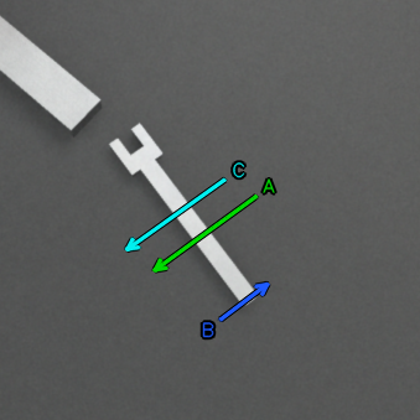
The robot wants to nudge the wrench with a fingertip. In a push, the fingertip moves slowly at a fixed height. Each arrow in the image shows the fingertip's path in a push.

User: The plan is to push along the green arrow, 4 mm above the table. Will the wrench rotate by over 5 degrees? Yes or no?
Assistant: Yes
